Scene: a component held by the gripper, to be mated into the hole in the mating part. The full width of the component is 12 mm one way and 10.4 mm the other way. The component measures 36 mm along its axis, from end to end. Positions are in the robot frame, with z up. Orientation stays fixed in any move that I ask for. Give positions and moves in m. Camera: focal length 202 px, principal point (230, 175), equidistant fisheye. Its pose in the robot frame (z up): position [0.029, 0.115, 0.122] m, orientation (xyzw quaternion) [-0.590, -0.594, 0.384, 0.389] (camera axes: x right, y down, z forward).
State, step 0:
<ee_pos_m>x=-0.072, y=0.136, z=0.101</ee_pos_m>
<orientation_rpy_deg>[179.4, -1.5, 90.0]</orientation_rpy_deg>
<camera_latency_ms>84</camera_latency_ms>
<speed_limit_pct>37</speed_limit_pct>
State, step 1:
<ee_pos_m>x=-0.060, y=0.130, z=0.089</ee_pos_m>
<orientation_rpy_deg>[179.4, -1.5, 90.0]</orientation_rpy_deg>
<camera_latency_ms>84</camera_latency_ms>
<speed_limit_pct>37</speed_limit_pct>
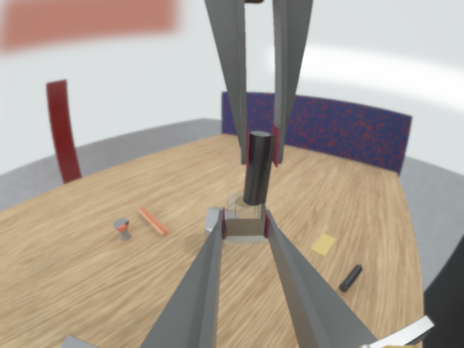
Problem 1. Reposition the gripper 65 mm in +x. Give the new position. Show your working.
Now at x=-0.060, y=0.130, z=0.089
Move by x=0.065, y=0.000, z=0.000
x: -0.060 + 0.065 = 0.005
y: 0.130 + 0.000 = 0.130
z: 0.089 + 0.000 = 0.089
=> x=0.005, y=0.130, z=0.089
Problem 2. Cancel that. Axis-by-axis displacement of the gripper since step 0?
x=0.012, y=-0.006, z=-0.012
